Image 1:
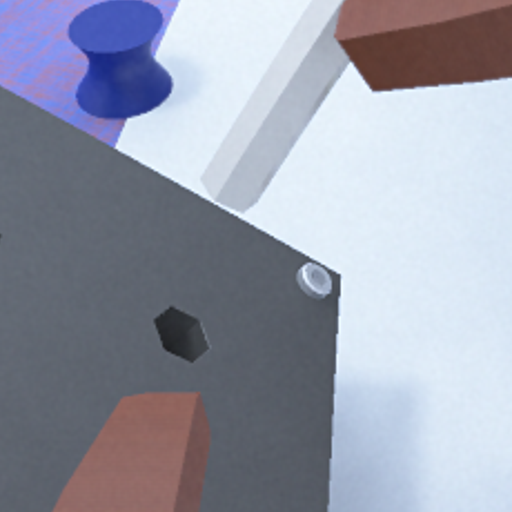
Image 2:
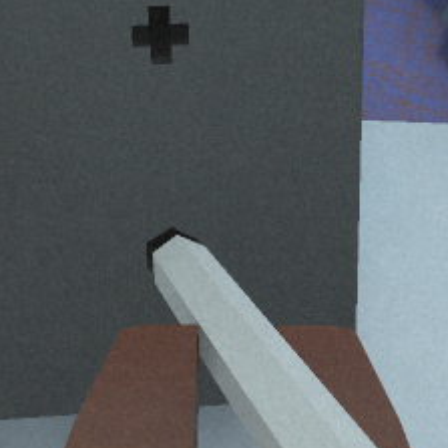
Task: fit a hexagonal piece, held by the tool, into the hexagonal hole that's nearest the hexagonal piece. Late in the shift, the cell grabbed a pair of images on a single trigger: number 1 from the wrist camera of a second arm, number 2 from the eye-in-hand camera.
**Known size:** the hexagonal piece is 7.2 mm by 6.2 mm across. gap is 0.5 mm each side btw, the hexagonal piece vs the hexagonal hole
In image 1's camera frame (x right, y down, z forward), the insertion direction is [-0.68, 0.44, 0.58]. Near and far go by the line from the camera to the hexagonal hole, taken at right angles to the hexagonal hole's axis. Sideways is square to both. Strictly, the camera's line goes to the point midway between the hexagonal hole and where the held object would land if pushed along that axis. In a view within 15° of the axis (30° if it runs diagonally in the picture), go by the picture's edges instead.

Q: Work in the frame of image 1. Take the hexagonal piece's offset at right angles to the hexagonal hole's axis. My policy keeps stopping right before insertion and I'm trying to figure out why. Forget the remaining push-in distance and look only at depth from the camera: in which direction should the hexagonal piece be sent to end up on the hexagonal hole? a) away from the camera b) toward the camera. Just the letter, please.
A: a
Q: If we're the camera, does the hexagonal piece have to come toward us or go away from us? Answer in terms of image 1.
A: away from us
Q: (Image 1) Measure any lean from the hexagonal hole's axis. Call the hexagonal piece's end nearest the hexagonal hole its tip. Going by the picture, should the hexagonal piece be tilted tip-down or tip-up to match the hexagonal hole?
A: tip-up
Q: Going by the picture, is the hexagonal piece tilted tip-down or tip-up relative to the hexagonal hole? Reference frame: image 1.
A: tip-down
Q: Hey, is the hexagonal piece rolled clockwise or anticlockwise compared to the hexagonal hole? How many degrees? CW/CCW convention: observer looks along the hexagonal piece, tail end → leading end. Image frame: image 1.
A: anticlockwise, 1°
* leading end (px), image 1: (228, 191)
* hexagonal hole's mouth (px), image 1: (182, 333)
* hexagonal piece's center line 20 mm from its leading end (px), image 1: (318, 50)
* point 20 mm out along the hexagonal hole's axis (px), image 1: (274, 244)
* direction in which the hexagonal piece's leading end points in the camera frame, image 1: [-0.56, 0.61, 0.56]
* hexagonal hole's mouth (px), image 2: (173, 256)
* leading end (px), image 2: (180, 264)
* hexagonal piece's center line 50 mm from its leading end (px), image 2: (299, 429)
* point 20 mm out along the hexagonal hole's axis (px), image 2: (179, 320)
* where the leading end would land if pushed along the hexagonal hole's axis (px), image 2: (172, 196)
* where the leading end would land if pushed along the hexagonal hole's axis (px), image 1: (124, 302)
